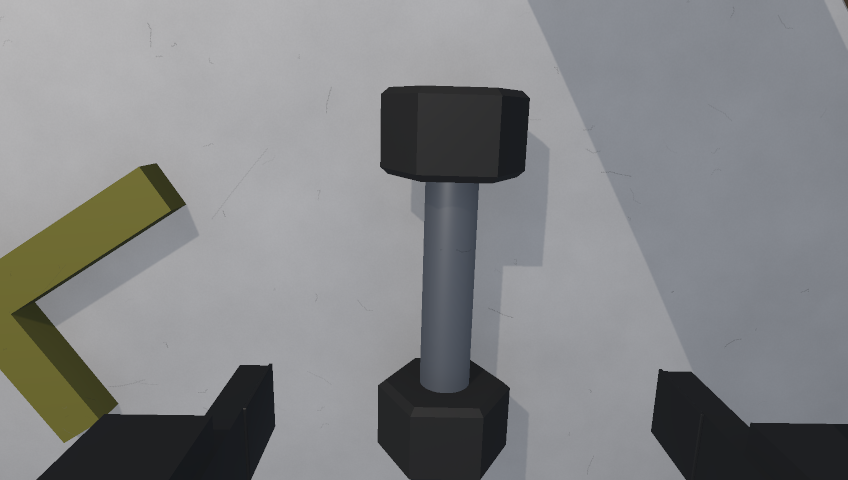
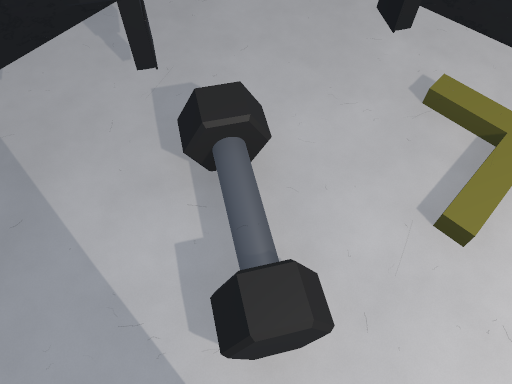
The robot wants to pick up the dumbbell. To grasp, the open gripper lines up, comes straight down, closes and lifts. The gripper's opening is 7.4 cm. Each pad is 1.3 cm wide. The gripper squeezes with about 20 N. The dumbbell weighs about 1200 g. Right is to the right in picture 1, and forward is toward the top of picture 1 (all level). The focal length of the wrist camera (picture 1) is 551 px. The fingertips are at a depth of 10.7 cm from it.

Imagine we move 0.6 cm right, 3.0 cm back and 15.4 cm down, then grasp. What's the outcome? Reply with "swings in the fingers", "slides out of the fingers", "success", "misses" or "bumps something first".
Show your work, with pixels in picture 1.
Open fingertips: [372, 289] and [526, 291]
Their height above the table: 2.2 cm
Way in: clear.
The fingers overlap it by 1.8 cm from their tips.
Width at the pads: 2.3 cm
Once gripped, the pads press on it head-on.
Weight: about 1200 g
Center of mass: [448, 282], 0.6 cm horizontally from the middle of where it's gripped
The pads can hold that.
Answer: success

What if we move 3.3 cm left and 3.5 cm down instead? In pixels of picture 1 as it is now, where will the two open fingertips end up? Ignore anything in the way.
[179, 327] and [470, 331]
